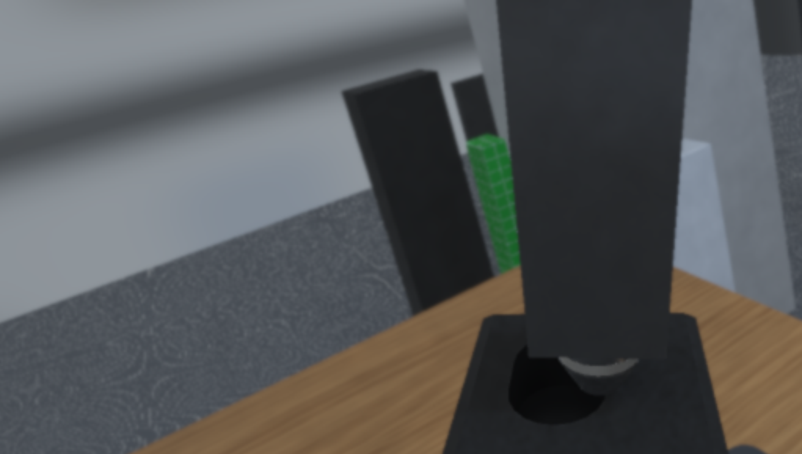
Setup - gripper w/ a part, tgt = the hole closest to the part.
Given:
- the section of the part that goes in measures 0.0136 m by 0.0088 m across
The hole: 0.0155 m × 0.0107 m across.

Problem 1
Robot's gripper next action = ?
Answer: Shift the part 4.7 mm left. Then guide it straight in.

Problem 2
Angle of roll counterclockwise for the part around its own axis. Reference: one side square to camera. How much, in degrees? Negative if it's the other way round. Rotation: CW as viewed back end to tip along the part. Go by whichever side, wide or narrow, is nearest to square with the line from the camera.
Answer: -2
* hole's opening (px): (558, 375)
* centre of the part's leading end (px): (600, 372)
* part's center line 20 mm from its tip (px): (599, 209)
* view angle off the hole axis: 52°

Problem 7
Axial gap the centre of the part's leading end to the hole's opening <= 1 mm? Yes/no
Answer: yes
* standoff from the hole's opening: 0.2 mm
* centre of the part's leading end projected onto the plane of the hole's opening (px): (600, 373)
